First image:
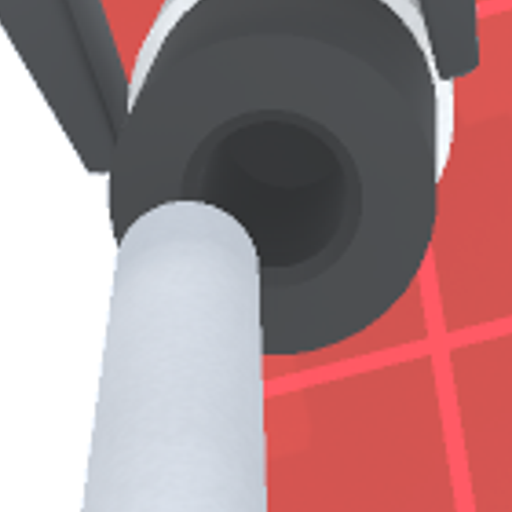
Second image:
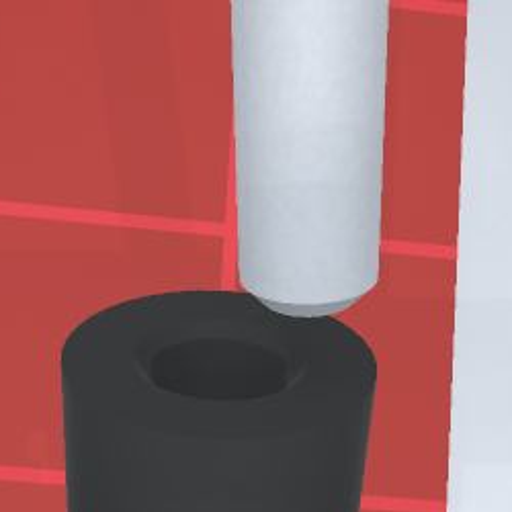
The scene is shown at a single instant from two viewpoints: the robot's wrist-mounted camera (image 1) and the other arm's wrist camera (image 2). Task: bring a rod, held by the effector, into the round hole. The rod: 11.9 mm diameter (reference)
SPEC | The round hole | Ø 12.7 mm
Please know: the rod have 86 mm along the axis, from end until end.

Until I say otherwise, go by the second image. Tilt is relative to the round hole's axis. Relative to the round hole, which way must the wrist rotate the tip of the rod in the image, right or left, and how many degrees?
Left, 5 degrees

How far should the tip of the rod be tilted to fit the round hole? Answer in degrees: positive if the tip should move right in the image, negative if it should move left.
-5°

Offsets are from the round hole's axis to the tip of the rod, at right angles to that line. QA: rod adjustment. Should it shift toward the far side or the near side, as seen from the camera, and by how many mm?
Near side, 2.2 mm

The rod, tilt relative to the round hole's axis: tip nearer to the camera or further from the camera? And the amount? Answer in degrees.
1 degree nearer

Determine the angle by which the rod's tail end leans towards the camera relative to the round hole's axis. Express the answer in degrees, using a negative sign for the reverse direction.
-1
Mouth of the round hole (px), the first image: (271, 200)
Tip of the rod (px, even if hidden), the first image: (187, 263)
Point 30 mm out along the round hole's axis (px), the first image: (243, 324)
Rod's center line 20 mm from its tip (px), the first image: (182, 350)
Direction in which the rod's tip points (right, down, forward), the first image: [0.03, -0.48, 0.88]
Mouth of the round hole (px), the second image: (219, 357)
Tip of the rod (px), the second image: (308, 298)
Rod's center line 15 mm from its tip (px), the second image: (309, 119)
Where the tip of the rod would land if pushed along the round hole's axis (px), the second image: (303, 350)
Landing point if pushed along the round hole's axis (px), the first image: (192, 244)
